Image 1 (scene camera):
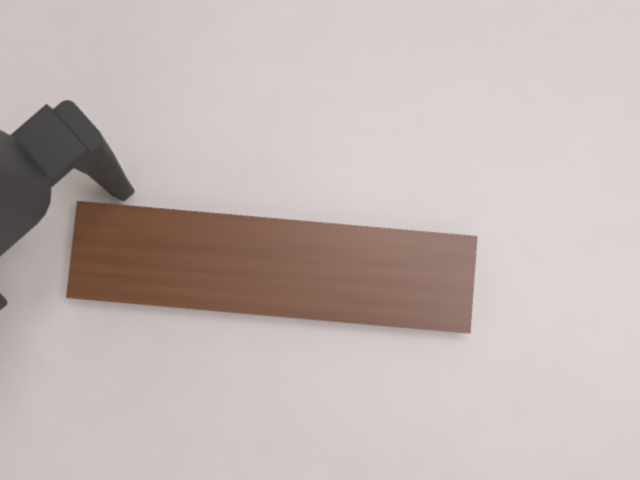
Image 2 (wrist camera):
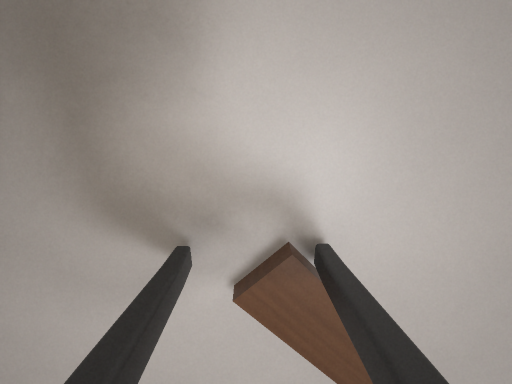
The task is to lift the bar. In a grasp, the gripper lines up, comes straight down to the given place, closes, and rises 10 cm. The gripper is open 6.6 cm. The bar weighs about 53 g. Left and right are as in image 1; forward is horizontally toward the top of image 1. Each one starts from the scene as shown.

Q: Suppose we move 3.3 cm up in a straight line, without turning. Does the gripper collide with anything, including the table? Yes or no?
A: No

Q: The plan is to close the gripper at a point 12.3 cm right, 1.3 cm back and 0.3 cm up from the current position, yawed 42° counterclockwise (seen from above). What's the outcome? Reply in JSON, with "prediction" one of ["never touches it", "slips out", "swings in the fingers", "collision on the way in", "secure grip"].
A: {"prediction": "secure grip"}

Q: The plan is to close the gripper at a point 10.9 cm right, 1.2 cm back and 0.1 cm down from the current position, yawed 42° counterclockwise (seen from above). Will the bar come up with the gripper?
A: Yes.

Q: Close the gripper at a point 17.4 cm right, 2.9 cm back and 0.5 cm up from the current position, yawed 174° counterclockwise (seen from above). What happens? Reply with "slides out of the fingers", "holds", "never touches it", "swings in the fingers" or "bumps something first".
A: slides out of the fingers

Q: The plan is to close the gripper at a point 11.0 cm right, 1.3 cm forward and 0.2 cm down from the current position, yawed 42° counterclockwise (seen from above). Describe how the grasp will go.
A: A finger hits the bar on the way in.

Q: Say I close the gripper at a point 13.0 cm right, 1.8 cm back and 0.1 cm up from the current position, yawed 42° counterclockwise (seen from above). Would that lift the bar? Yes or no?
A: Yes

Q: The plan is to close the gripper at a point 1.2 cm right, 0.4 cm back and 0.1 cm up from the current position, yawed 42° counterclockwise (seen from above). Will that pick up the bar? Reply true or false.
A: true
